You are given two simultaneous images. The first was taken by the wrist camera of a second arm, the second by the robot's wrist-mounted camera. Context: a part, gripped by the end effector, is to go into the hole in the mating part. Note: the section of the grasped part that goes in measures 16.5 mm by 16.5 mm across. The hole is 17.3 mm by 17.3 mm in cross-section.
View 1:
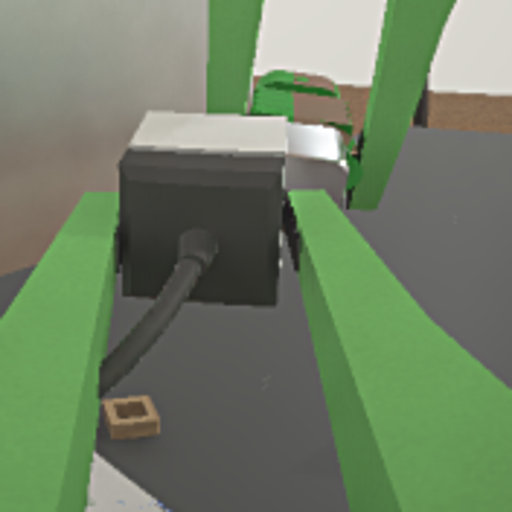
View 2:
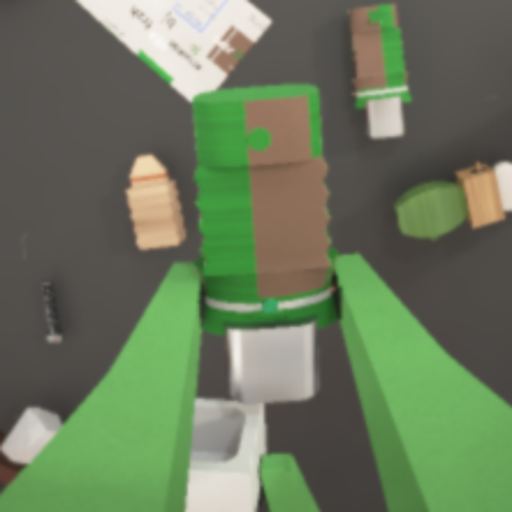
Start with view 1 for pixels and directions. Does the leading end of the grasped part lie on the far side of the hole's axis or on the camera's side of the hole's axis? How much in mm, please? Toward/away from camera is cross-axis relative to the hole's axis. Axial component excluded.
far side, 7 mm

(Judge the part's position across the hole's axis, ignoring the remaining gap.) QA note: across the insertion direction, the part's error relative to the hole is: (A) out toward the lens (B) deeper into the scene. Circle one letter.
B

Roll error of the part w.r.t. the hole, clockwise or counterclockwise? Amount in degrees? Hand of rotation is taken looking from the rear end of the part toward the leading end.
counterclockwise, 8 degrees

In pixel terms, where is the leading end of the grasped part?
[299, 196]

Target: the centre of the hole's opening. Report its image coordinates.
[216, 175]

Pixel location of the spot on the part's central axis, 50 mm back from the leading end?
[296, 111]

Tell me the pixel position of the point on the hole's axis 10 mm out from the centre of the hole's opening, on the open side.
[222, 152]

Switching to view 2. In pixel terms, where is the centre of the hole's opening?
[197, 432]

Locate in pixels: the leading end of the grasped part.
[273, 379]

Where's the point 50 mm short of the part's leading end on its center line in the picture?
[258, 138]

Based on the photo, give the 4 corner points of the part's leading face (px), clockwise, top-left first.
[233, 361], [309, 355], [318, 398], [232, 404]

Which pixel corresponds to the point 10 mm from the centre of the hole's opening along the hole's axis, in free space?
[193, 394]

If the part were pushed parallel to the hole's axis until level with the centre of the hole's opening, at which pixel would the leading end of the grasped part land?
[275, 411]

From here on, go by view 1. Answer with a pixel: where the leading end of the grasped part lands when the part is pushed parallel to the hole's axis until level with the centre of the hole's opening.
[298, 218]
